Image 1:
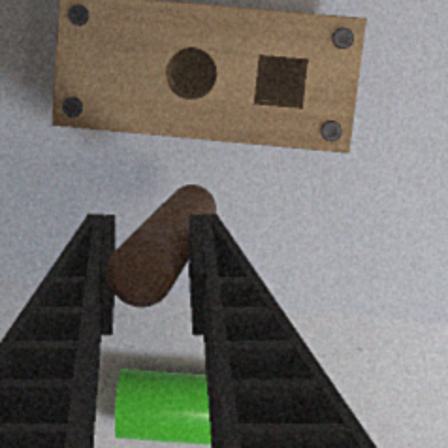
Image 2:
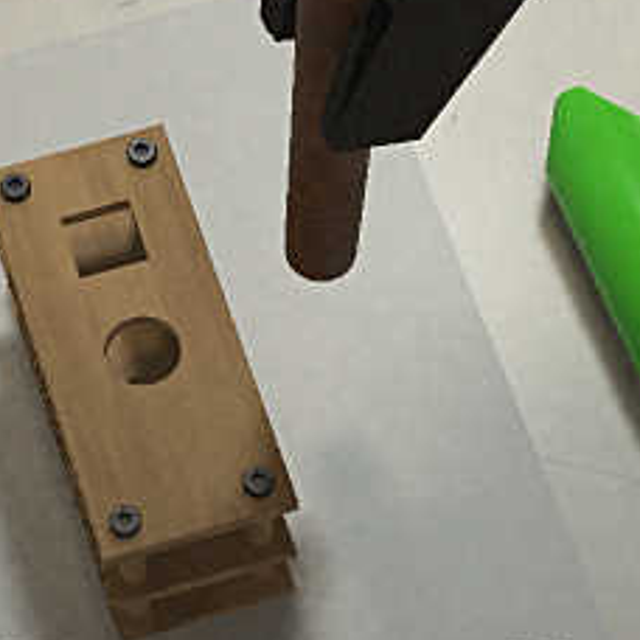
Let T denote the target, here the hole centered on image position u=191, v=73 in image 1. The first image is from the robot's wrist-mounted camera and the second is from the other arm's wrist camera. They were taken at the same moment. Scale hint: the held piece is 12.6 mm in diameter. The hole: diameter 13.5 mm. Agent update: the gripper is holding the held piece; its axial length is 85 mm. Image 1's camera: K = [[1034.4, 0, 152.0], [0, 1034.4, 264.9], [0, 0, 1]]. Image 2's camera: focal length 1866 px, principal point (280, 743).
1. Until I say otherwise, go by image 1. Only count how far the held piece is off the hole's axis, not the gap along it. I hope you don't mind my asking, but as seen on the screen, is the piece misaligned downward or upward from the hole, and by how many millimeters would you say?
Downward, 33.8 mm

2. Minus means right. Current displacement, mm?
-1.1 mm

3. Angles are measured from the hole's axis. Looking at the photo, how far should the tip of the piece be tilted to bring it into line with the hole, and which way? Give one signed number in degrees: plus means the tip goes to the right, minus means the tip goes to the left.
-5°

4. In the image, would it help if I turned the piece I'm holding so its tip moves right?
No
